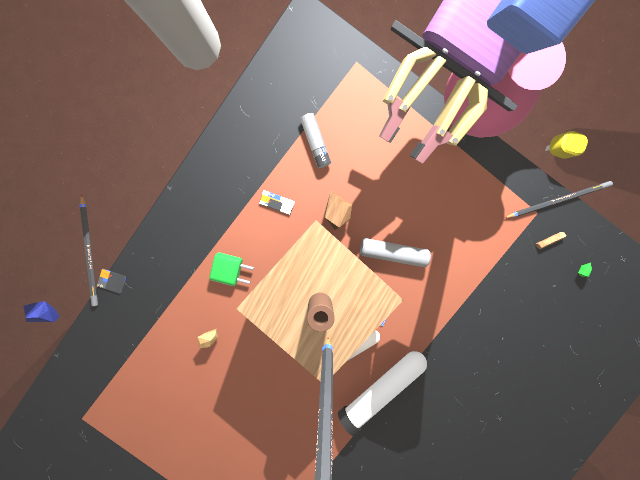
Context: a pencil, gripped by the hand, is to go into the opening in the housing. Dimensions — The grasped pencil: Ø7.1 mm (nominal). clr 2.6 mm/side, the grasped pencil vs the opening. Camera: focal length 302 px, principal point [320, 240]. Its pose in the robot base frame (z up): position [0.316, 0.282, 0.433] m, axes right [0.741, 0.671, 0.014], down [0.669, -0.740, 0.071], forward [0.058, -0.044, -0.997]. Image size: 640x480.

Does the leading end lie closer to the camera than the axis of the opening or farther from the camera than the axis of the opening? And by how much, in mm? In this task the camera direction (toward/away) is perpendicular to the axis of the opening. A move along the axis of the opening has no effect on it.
1.9 mm farther
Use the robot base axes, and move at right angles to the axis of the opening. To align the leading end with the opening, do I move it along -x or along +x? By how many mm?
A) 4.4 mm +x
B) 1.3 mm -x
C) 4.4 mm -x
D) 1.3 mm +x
C
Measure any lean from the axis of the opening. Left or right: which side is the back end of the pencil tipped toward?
Left
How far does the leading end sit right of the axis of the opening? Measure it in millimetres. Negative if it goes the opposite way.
4.4
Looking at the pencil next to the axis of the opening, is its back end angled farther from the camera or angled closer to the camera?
farther
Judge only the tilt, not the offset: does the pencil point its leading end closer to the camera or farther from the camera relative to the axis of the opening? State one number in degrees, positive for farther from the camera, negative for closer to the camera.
-10
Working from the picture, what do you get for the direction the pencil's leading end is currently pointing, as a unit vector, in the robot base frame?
[-0.08, 0.17, -0.98]
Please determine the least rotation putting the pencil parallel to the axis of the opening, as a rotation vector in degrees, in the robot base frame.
[-10, -5, 0]
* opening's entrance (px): [320, 318]
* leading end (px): [328, 337]
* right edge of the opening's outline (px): [328, 317]
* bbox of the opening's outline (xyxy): [313, 311, 328, 325]
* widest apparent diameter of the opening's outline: 15 px
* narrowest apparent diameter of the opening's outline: 14 px
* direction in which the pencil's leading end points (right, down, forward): [0.05, -0.25, 0.97]
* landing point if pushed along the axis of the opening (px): [326, 320]
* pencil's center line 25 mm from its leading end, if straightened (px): [329, 353]
